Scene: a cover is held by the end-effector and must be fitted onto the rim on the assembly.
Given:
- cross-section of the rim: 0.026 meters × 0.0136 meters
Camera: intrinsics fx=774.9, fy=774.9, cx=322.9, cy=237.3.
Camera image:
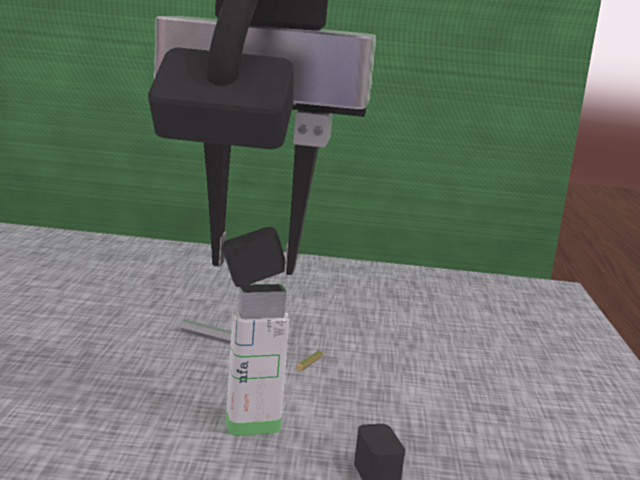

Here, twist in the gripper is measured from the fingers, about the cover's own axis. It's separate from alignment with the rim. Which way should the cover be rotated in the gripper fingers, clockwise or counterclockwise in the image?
Clockwise

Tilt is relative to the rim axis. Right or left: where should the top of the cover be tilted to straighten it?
right

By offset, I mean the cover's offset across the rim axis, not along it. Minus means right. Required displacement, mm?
-2.1 mm

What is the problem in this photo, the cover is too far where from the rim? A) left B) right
A

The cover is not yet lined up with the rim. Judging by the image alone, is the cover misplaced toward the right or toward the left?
Toward the left
